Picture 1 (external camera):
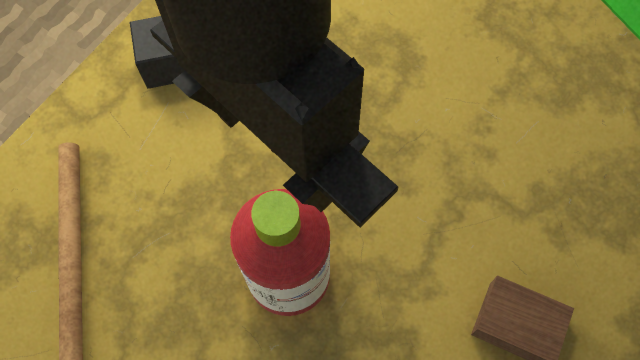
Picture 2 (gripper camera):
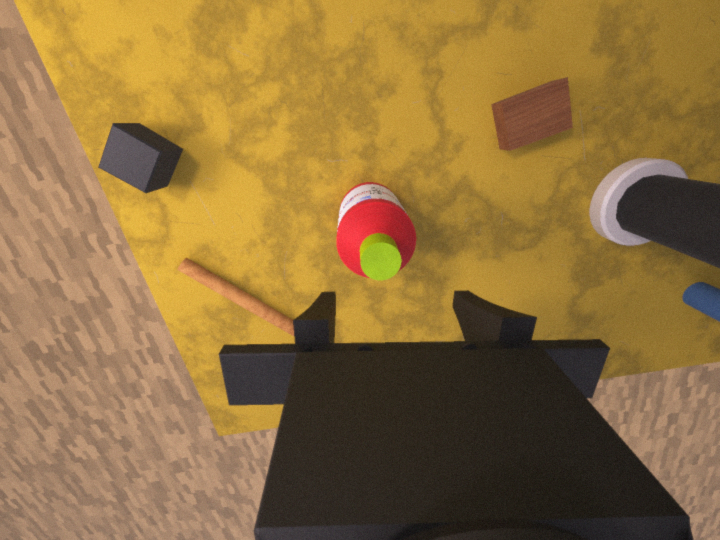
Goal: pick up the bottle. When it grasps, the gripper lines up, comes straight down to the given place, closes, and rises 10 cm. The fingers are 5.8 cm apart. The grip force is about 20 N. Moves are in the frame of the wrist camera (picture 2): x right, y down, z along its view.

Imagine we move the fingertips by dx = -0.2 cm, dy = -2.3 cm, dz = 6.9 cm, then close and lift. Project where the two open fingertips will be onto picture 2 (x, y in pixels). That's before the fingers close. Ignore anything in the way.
[340, 257] and [423, 256]

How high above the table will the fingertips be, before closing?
13.8 cm

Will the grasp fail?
No
